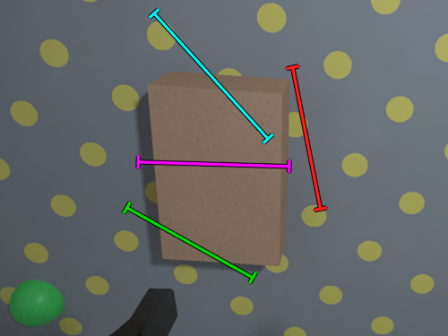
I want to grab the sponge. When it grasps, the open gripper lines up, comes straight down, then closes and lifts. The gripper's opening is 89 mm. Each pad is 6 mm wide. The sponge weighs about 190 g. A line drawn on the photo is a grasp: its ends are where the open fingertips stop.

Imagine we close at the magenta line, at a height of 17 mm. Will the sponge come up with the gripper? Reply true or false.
true
